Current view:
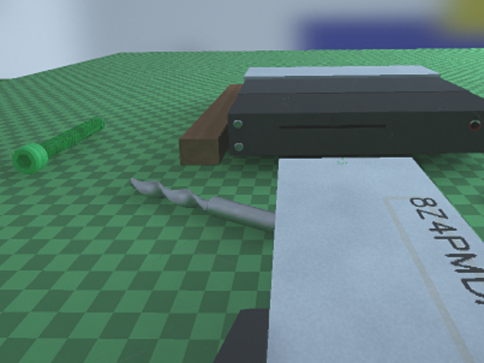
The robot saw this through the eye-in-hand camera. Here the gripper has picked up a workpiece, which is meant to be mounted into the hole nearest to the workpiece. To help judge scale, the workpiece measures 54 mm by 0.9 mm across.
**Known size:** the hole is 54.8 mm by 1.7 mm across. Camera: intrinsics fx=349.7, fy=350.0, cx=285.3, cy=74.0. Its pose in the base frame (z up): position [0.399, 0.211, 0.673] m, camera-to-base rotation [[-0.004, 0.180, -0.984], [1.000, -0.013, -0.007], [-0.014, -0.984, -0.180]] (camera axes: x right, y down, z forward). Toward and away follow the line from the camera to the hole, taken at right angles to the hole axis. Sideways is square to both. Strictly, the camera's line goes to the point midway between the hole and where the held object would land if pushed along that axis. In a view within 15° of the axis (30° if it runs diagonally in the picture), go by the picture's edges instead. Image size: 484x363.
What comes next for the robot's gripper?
It's lined up and straight, so guide it straight in.

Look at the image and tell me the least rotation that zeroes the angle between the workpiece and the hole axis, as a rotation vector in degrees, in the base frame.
[0, 0, 0]

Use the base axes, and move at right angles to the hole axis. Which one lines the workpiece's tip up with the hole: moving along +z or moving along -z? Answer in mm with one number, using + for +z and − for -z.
0

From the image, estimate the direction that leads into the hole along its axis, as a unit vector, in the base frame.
[-1.00, 0.00, 0.00]
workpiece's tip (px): (345, 158)
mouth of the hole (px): (332, 127)
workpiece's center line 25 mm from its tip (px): (356, 189)
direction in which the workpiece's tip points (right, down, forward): [0.01, -0.18, 0.98]
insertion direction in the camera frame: [0.00, -0.18, 0.98]
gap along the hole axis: 39 mm
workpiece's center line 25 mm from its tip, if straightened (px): (357, 189)
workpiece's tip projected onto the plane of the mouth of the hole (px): (332, 127)
